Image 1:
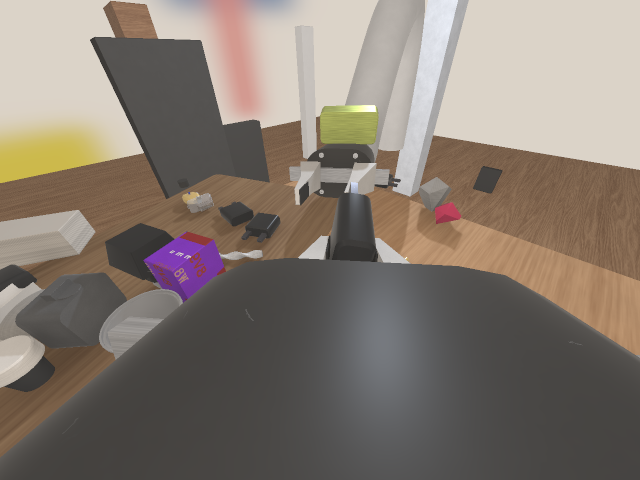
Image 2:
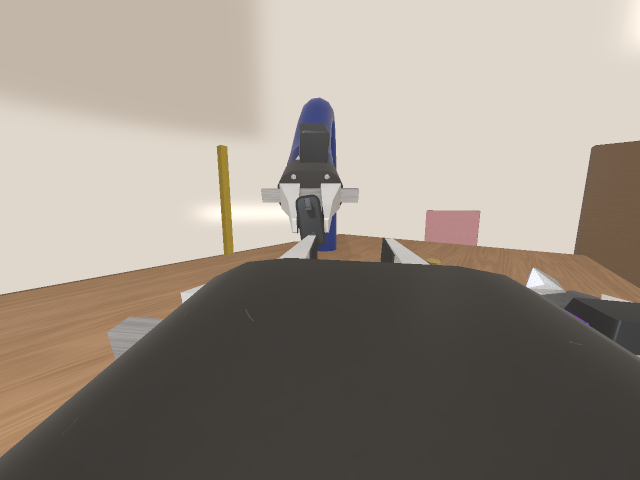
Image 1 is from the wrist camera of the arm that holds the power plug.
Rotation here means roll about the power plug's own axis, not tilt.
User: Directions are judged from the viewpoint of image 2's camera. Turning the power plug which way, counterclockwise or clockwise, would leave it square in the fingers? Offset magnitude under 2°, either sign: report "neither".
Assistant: Clockwise

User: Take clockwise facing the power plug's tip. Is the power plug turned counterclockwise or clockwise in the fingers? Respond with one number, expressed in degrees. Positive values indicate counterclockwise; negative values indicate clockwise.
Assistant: 8

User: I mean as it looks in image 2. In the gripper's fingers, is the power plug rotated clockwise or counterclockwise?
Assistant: Counterclockwise

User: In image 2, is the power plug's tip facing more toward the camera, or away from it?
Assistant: Toward
